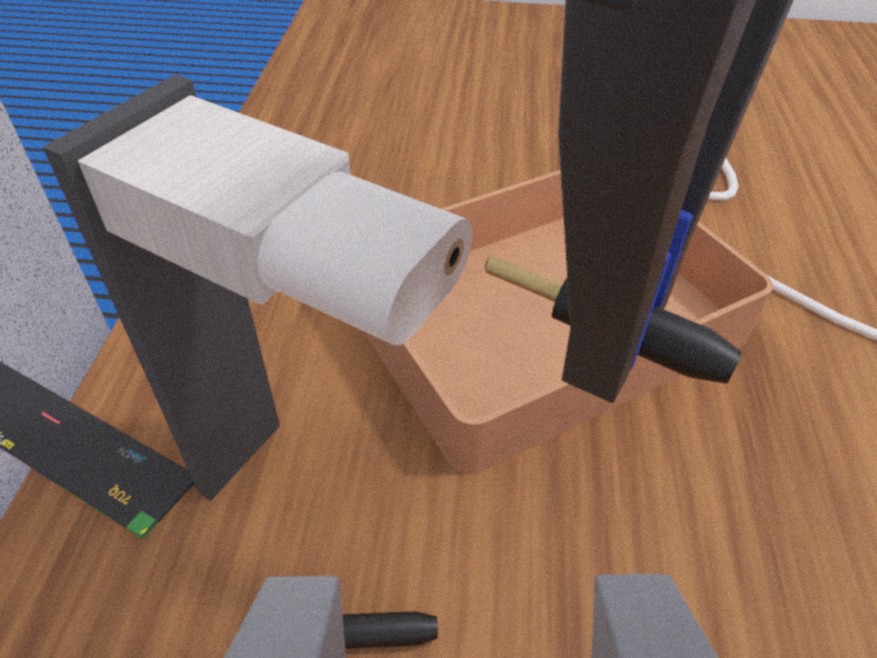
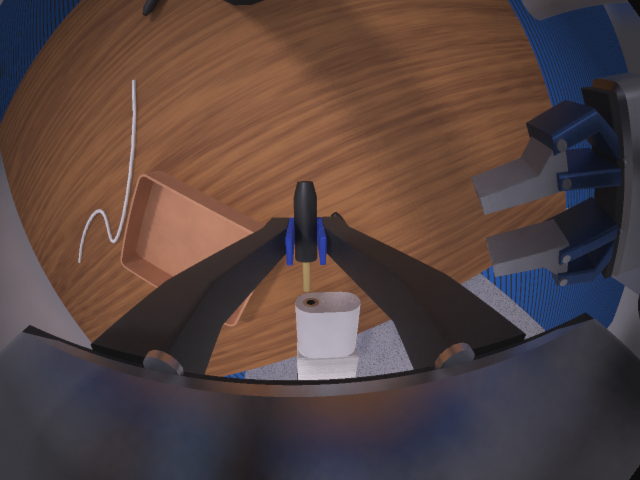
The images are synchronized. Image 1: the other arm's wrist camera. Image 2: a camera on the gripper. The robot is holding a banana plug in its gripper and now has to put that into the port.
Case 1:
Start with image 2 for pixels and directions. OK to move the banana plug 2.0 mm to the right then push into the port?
Yes. It's already straight, so go ahead.
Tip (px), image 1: (487, 263)
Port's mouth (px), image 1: (454, 256)
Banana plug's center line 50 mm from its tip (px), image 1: (712, 358)
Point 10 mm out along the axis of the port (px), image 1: (494, 273)
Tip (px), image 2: (306, 290)
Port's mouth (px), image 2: (310, 302)
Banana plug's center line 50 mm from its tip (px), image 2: (305, 191)
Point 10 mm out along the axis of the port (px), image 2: (310, 286)
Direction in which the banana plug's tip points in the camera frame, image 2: [0.01, 0.95, 0.32]
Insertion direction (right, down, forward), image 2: [0.01, 0.94, 0.34]
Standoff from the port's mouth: 7.2 mm
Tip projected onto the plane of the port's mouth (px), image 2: (307, 302)
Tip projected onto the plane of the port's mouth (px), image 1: (458, 251)
